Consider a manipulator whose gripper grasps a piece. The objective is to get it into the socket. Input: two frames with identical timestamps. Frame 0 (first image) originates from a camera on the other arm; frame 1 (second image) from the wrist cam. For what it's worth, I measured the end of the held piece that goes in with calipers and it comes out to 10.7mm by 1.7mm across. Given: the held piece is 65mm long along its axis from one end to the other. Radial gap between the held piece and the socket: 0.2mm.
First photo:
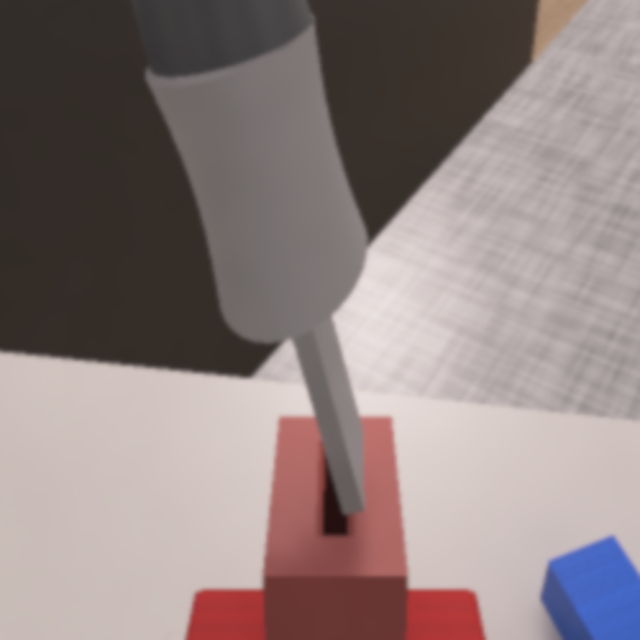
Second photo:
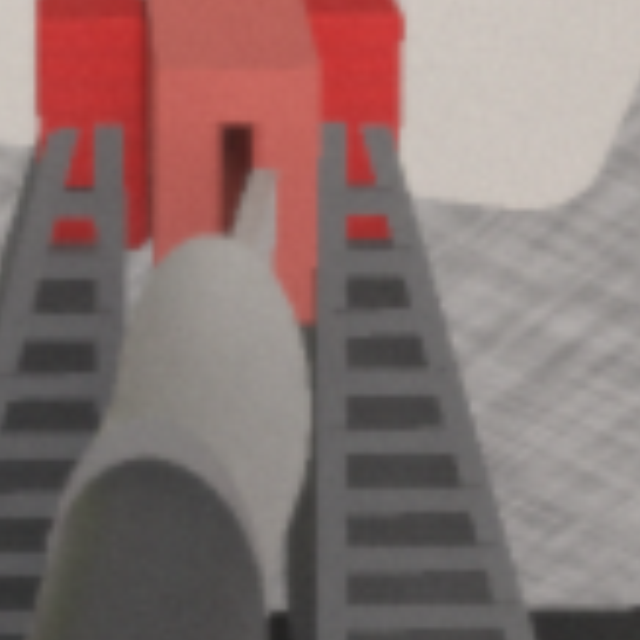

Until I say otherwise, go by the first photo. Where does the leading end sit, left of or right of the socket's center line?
Right
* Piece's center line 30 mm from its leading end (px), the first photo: (261, 142)

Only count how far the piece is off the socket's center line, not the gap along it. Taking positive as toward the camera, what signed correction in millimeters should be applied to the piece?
-1.2 mm

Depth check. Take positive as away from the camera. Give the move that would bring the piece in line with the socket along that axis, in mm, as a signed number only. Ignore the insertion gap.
+1.2
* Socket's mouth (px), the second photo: (236, 199)
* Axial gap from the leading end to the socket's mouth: 2.6 mm
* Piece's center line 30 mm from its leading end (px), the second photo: (182, 518)
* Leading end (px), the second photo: (263, 234)
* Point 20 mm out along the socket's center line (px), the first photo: (335, 280)

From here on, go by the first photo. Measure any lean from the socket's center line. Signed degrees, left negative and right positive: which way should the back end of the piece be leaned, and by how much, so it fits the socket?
+13°

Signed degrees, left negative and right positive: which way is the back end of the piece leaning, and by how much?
-13°
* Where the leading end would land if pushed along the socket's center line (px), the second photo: (260, 214)

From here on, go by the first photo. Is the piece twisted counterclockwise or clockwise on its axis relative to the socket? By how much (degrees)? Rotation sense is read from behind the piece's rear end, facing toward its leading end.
Clockwise, 1°
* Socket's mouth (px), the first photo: (335, 485)
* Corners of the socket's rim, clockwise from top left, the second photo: (221, 128), (253, 128), (251, 268), (220, 269)
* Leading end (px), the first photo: (354, 470)
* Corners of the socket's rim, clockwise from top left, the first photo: (323, 444), (346, 444), (348, 532), (322, 532)
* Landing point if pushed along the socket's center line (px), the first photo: (354, 495)
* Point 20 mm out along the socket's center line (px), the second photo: (262, 370)
